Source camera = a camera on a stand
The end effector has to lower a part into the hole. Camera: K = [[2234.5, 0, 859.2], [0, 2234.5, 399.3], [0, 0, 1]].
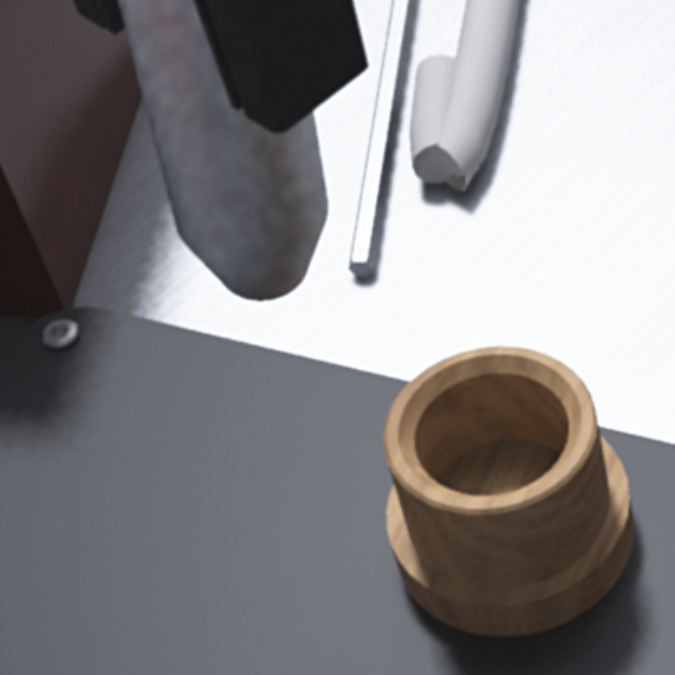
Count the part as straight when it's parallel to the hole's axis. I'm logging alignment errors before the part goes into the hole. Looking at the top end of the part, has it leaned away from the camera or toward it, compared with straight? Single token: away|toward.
toward
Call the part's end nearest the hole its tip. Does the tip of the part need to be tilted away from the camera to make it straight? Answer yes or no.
no
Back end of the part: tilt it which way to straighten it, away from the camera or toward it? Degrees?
Away from the camera, 4°
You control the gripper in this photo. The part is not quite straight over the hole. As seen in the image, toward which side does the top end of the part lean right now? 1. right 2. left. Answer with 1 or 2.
1
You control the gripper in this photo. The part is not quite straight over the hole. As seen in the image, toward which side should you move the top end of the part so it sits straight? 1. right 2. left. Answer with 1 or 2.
2
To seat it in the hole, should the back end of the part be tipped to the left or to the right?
left
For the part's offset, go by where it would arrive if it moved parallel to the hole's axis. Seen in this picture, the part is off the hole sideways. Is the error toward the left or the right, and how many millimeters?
Toward the left, 16.3 mm
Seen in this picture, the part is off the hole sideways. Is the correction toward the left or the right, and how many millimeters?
Toward the right, 16.3 mm
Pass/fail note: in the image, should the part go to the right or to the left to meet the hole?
To the right
